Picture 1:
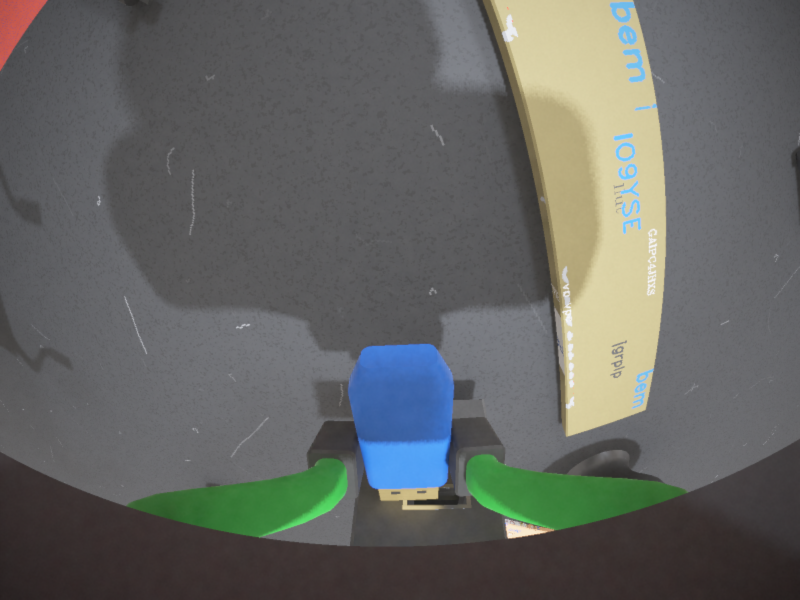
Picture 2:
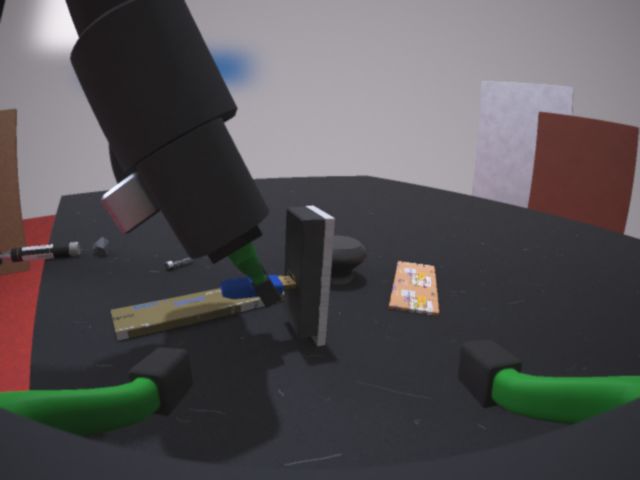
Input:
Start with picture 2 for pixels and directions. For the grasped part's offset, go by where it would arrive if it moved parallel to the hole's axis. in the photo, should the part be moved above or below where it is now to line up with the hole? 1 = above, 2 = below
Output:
1
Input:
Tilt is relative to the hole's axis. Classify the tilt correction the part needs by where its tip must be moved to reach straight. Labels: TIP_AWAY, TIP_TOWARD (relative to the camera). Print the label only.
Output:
TIP_TOWARD
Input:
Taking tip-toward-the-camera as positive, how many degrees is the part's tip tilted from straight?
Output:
-2 degrees
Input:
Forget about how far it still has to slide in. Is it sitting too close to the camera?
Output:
Yes
